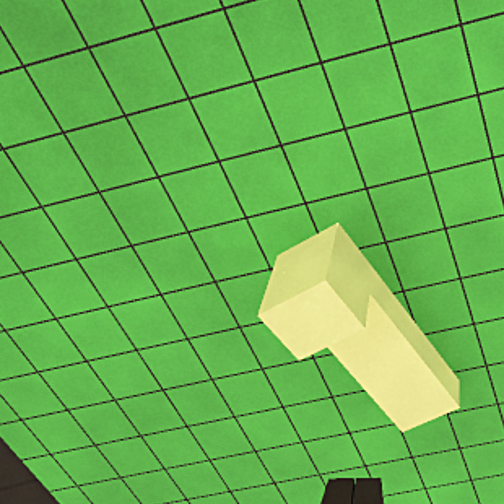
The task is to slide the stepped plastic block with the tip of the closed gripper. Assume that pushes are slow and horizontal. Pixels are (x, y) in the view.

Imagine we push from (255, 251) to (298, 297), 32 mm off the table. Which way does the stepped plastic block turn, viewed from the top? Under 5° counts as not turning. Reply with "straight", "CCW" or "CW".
straight
